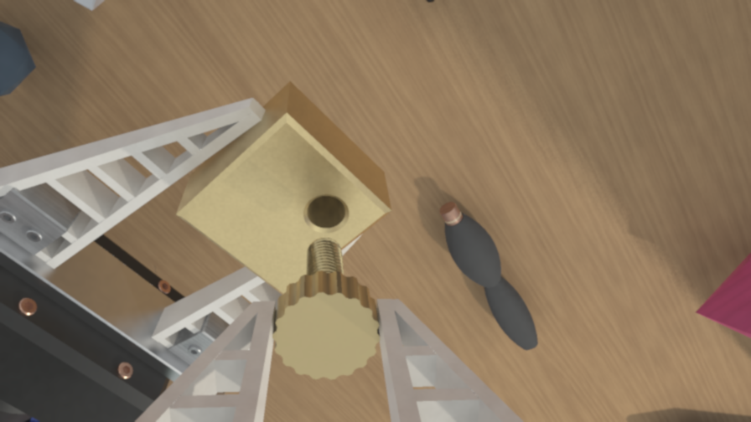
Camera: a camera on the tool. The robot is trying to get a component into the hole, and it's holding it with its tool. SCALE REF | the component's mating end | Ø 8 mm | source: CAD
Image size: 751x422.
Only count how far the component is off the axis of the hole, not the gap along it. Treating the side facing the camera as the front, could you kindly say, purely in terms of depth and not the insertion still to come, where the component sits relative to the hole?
Behind it

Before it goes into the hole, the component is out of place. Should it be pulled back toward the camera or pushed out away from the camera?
Pulled back

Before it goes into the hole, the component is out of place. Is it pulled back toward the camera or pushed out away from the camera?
Pushed out

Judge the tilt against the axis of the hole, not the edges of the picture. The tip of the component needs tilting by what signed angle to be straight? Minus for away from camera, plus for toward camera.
+6°

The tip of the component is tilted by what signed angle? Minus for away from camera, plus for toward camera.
-6°

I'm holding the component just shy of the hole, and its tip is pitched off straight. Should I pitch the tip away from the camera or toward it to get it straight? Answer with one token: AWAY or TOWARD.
TOWARD
